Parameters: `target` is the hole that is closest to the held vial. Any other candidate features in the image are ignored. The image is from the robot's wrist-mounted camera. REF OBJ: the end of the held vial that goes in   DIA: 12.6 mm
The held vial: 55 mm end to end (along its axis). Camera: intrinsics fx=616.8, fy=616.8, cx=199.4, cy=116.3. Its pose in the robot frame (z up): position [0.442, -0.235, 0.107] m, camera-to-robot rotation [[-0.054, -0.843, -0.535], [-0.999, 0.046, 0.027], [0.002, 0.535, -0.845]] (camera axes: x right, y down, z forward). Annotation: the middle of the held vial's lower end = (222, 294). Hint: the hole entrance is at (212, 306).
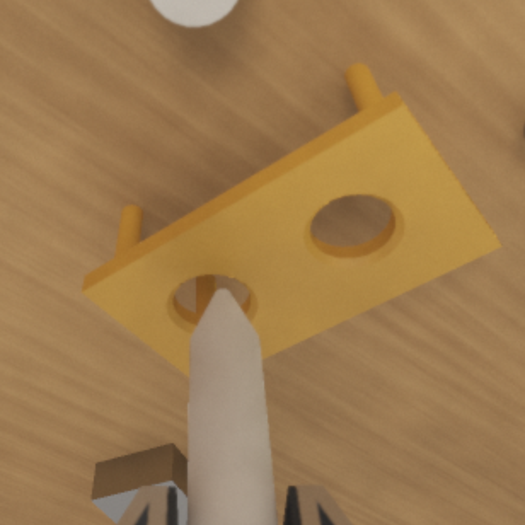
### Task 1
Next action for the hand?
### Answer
Shift the held vial 0.21 cm to the left and 0.37 cm further from the camera. Then guide it straight in.
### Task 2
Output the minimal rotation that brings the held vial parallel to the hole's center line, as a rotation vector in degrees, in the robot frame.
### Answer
[0, 0, 0]
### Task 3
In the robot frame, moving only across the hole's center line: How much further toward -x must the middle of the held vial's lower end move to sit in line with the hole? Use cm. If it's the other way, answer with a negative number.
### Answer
0.36
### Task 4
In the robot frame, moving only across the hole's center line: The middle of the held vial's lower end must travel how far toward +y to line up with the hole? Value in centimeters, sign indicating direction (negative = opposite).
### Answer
0.22
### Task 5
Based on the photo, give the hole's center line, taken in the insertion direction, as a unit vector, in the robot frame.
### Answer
[0.00, 0.00, -1.00]
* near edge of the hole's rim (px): (211, 279)
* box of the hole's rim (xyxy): [172, 279, 251, 332]
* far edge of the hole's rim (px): (213, 332)
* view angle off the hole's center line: 49.5 degrees
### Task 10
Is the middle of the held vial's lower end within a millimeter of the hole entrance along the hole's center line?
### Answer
yes
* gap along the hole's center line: 0.02 cm
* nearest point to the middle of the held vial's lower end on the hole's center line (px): (212, 307)
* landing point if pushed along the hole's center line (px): (222, 293)
